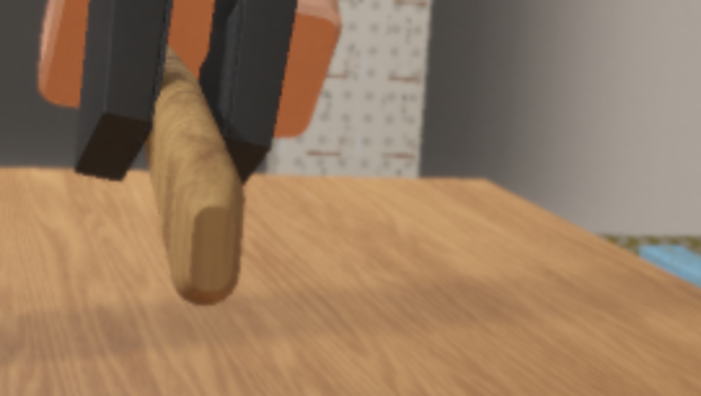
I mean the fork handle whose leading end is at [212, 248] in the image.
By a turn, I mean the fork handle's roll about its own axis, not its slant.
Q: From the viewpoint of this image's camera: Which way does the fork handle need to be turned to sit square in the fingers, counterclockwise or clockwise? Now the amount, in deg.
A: clockwise, 10.2°
